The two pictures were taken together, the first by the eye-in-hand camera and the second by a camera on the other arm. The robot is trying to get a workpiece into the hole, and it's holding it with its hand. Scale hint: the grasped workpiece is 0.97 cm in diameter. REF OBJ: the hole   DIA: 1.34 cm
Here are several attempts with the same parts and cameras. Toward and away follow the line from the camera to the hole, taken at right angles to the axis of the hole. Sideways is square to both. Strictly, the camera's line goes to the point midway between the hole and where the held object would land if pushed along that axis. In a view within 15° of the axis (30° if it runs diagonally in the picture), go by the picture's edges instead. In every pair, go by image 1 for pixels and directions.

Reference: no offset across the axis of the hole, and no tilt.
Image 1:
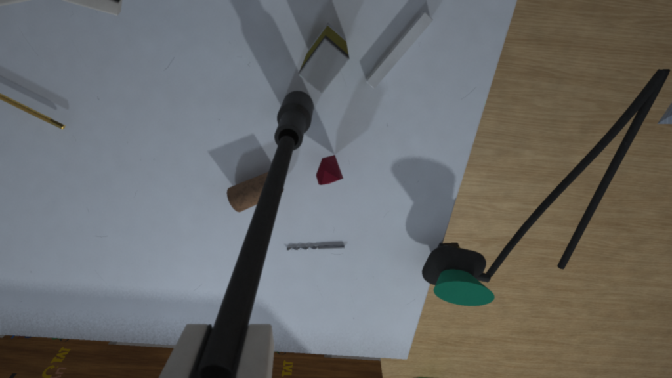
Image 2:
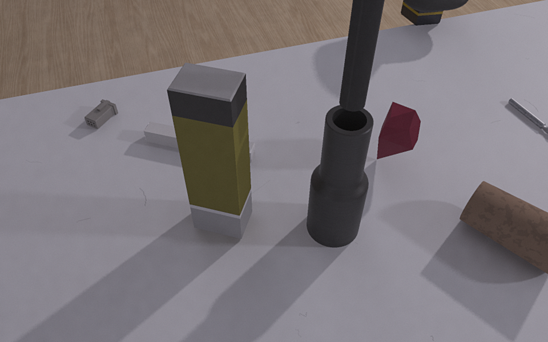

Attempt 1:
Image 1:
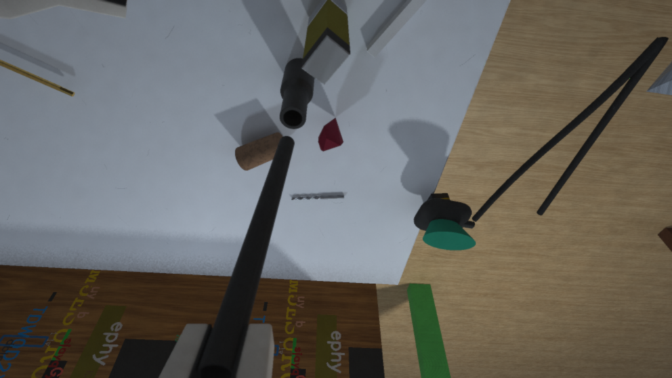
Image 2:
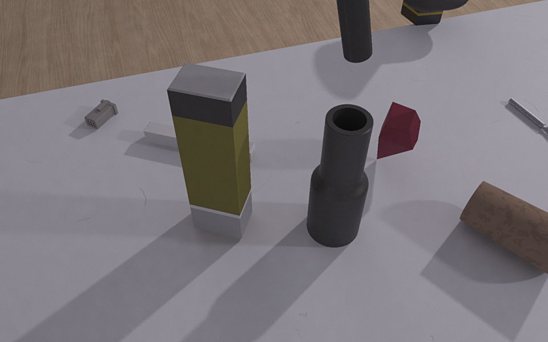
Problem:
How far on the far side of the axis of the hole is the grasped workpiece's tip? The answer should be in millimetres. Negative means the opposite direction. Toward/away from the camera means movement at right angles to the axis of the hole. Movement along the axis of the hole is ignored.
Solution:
-1

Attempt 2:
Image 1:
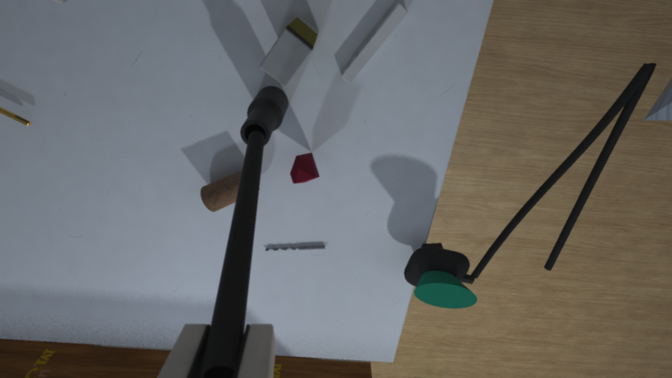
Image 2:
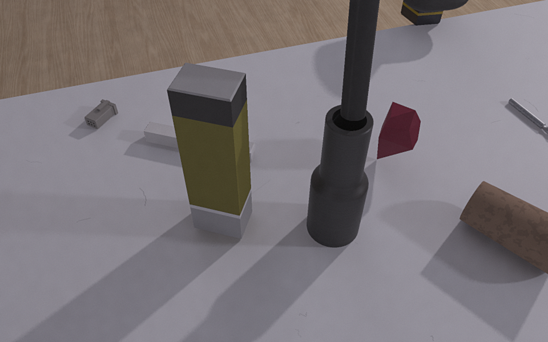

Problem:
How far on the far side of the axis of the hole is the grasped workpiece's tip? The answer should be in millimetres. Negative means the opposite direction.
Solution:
1

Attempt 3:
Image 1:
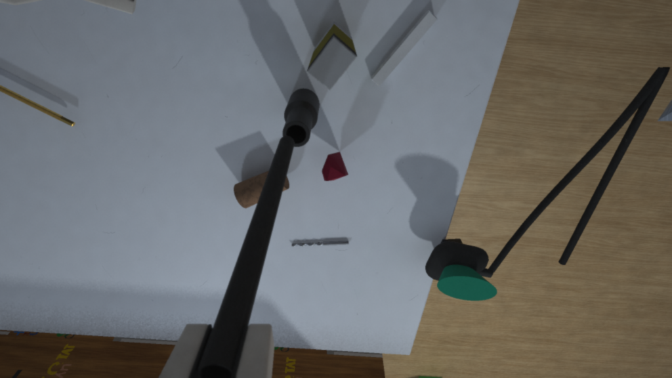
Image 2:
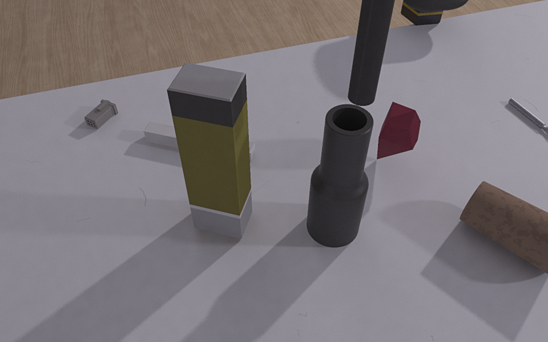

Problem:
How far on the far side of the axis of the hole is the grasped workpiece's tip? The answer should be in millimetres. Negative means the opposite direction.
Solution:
2
